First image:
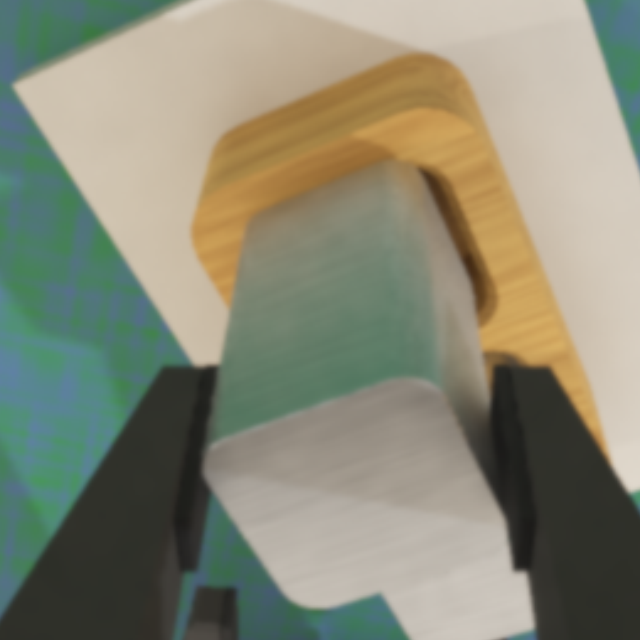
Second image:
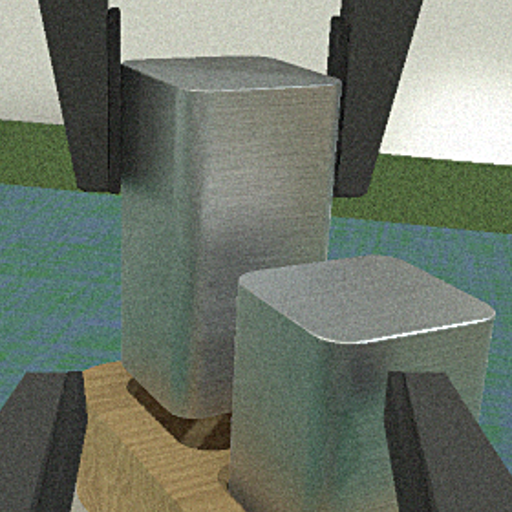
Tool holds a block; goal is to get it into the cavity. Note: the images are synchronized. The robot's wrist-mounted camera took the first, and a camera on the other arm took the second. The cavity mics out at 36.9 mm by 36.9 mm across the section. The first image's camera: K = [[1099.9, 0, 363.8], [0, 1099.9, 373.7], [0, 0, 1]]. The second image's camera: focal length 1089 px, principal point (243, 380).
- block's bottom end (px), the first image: (359, 264)
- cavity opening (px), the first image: (377, 275)
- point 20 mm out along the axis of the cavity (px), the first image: (378, 330)
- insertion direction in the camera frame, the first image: [0.00, -0.58, 0.81]
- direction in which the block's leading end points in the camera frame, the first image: [0.00, -0.58, 0.81]
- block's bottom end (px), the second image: (217, 375)
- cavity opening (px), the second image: (233, 398)
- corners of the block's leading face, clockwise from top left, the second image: (113, 358), (248, 335), (326, 394), (179, 423)
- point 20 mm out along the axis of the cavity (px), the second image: (237, 316)
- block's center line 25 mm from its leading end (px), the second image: (221, 272)
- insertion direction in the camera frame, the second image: [-0.04, 0.90, 0.42]
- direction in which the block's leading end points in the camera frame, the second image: [-0.05, 0.90, 0.42]
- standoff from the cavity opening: 4 mm
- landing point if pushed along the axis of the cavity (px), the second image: (216, 390)
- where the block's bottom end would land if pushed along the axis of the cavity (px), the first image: (359, 255)
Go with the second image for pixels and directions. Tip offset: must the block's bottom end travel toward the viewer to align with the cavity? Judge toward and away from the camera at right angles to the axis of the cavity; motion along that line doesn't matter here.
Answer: yes
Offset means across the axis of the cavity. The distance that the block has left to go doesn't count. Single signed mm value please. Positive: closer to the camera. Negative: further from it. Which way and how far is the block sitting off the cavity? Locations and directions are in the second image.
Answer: -4
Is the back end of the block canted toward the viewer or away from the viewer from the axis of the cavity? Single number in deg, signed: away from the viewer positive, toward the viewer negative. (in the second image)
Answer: 0
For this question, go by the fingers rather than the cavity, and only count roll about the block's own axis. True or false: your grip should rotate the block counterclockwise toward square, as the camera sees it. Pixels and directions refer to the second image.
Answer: False
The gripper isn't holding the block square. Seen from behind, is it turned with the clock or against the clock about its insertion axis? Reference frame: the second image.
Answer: It's turned against the clock.
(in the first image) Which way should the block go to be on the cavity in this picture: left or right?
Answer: right
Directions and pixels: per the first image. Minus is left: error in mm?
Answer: -3 mm
